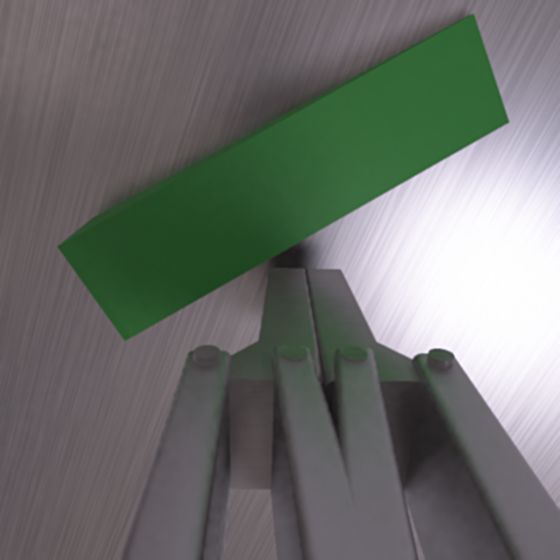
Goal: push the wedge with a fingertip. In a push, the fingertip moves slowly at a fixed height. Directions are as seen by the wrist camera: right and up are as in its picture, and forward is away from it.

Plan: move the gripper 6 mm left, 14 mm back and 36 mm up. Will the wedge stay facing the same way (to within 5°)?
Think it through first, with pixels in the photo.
The push goes from [303, 309] to [281, 167].
In the photo, it goes mostly up.
The center of mass is at [243, 202].
The push's line passes right of the center of mass.
Pushing up, right of the center of mass, turns it counterclockwise.
Answer: No.
